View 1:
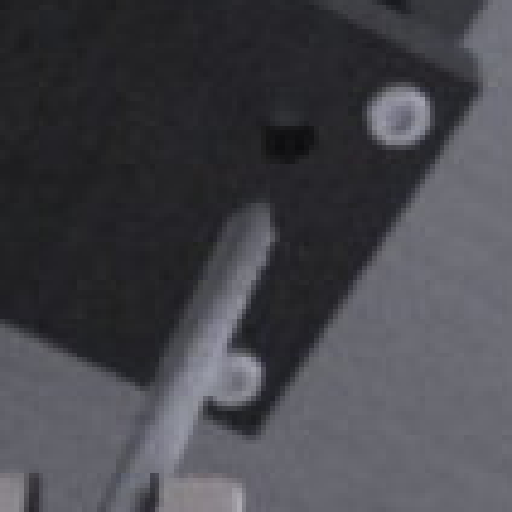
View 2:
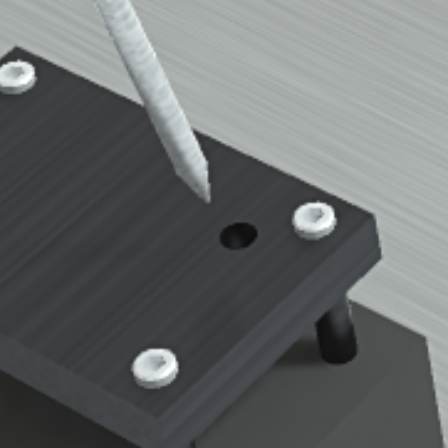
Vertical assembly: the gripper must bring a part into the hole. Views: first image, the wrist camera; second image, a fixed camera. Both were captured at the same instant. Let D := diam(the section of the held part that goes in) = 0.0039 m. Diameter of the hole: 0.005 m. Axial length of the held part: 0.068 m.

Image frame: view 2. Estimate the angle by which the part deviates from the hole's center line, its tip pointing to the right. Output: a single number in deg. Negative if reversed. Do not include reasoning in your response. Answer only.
10.5

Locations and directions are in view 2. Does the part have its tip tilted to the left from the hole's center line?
No

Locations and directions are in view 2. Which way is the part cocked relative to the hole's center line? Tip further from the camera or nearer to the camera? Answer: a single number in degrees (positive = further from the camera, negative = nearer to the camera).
-4.5
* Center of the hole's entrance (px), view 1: [287, 137]
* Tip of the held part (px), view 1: [263, 202]
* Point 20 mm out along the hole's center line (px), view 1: [290, 243]
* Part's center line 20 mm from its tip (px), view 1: [212, 314]
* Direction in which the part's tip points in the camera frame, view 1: [0.19, -0.45, 0.87]
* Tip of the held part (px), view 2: [208, 201]
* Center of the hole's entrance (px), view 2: [238, 236]
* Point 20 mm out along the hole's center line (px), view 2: [213, 119]
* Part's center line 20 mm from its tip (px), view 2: [150, 82]
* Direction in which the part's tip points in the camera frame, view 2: [0.28, 0.78, 0.56]
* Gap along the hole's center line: 8.2 mm
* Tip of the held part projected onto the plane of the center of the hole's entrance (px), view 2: [218, 247]
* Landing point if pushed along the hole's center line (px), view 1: [262, 160]

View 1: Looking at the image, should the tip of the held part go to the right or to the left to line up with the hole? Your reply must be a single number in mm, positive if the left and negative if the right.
-2.2

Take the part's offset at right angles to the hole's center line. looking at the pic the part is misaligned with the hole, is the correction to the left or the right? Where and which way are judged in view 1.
to the right
